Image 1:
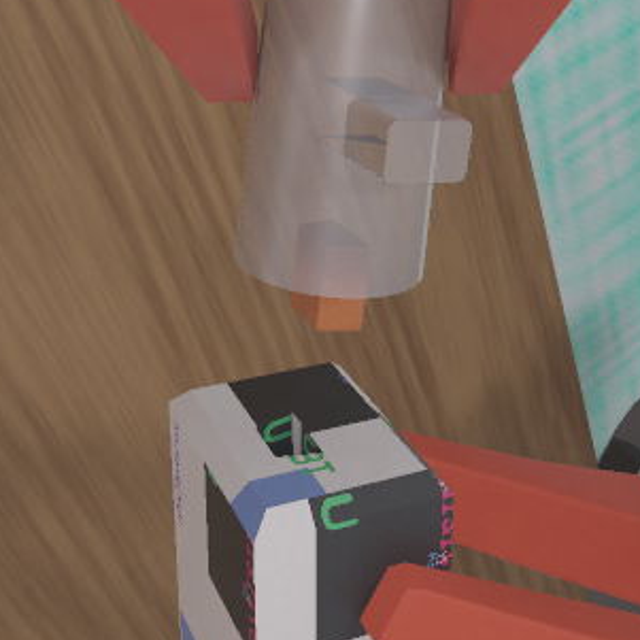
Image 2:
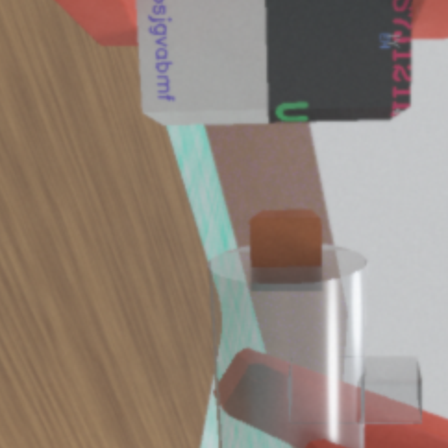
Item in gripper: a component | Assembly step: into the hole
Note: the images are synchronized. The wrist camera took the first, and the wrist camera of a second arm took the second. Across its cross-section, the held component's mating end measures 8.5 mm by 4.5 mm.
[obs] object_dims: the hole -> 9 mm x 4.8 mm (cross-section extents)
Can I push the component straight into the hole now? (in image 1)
No. Swing the component's tail end 6.3° left and 2.4° towards the camera, pivoting on its tip. Roll it 3.6° clockwise, as seen from its tail end. Move the component 3.9 mm left and 1.8 mm towards the camera. Then guide it straight in.

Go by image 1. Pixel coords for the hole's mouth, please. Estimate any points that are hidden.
[286, 436]

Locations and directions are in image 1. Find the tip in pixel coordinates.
[322, 316]

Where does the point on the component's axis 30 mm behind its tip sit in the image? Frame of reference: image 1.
[356, 27]

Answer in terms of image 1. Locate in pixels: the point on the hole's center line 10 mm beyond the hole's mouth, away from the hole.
[284, 350]

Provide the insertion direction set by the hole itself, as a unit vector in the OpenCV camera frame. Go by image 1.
[-0.02, 0.94, 0.33]

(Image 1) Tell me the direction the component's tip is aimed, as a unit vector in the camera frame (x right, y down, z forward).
[-0.12, 0.95, 0.28]

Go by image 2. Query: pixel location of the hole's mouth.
[285, 100]

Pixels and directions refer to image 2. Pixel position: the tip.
[286, 213]

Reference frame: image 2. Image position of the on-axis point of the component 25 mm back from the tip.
[290, 410]

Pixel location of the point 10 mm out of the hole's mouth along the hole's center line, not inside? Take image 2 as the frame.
[287, 179]

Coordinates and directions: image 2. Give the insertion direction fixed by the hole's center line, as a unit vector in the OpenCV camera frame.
[-0.02, -0.97, -0.26]

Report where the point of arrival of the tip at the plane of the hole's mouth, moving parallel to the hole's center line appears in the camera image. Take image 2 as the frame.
[284, 109]

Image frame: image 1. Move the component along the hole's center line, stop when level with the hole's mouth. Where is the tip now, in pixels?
[323, 427]

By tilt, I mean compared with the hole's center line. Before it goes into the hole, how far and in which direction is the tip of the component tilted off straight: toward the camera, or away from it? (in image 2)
6.7° away from the camera

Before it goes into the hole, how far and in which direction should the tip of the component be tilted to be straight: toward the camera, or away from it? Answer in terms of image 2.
6.7° toward the camera
